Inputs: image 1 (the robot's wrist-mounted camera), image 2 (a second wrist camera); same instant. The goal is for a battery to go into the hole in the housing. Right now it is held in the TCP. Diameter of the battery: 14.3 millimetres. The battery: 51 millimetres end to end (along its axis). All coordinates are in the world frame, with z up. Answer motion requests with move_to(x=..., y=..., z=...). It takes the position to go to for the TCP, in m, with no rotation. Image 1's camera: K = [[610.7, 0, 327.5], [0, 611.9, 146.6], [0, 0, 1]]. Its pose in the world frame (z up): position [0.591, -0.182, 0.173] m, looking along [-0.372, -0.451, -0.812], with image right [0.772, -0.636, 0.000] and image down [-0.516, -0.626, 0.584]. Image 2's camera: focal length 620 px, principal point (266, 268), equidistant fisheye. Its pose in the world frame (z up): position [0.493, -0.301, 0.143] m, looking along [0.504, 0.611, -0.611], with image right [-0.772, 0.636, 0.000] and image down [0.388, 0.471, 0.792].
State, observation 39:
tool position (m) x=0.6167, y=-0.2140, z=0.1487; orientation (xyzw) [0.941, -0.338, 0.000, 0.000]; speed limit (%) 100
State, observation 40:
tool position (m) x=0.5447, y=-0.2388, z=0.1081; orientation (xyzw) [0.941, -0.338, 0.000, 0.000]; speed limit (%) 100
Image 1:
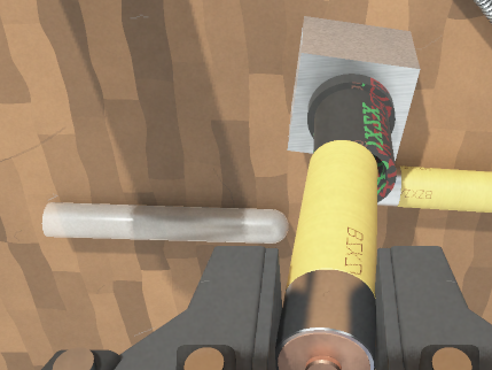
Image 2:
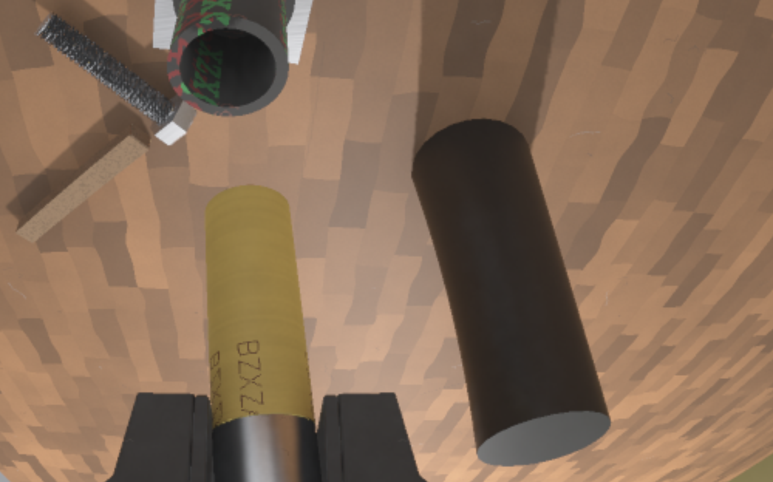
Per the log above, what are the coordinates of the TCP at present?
x=0.5447, y=-0.2388, z=0.1081

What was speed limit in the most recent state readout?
100%

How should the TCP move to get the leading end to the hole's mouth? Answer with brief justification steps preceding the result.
Now at x=0.5447, y=-0.2388, z=0.1081
Move by x=-0.0079, y=-0.0149, z=-0.0179
x: 0.5447 - 0.0079 = 0.5368
y: -0.2388 - 0.0149 = -0.2537
z: 0.1081 - 0.0179 = 0.0902
=> move_to(x=0.5368, y=-0.2537, z=0.0902)

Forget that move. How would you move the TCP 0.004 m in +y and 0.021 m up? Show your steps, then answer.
Now at x=0.5447, y=-0.2388, z=0.1081
Move by x=0.0000, y=0.0040, z=0.0210
x: 0.5447 + 0.0000 = 0.5447
y: -0.2388 + 0.0040 = -0.2348
z: 0.1081 + 0.0210 = 0.1291
=> move_to(x=0.5447, y=-0.2348, z=0.1291)
